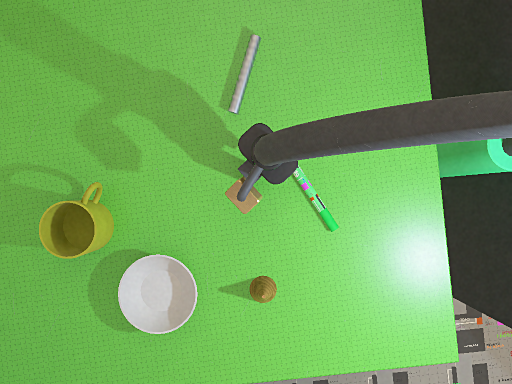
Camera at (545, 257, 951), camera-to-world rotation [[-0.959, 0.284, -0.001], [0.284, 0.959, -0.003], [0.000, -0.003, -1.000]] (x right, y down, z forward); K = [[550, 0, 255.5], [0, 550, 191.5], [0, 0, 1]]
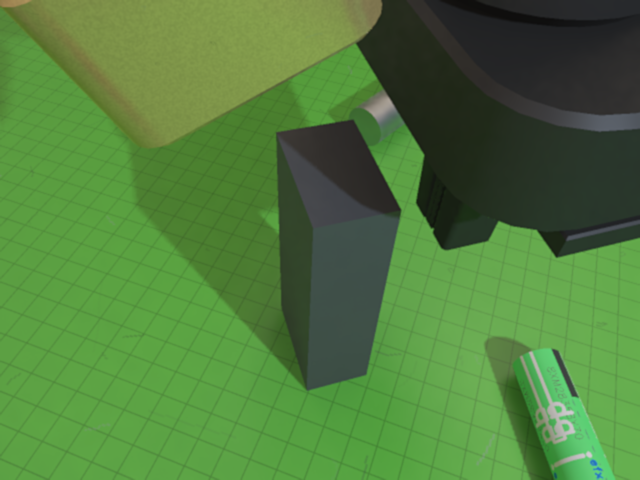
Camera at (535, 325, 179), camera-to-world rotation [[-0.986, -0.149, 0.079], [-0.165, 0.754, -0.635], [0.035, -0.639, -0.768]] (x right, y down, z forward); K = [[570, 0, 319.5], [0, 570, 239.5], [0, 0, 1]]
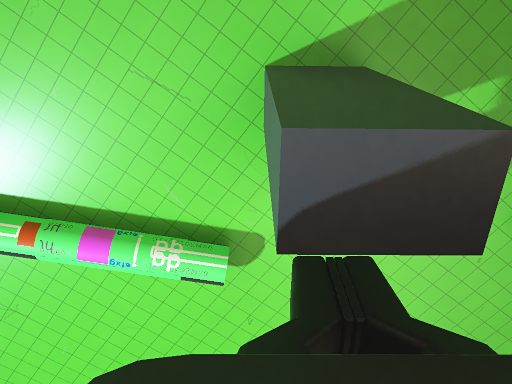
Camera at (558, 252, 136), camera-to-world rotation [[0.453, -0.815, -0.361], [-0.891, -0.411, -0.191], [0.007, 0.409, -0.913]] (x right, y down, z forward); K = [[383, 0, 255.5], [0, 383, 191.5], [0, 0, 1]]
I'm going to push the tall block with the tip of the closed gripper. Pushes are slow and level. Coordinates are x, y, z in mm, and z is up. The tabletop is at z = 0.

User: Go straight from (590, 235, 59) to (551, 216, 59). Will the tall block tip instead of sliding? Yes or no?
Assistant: Yes

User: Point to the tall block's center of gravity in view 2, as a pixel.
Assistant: (327, 270)
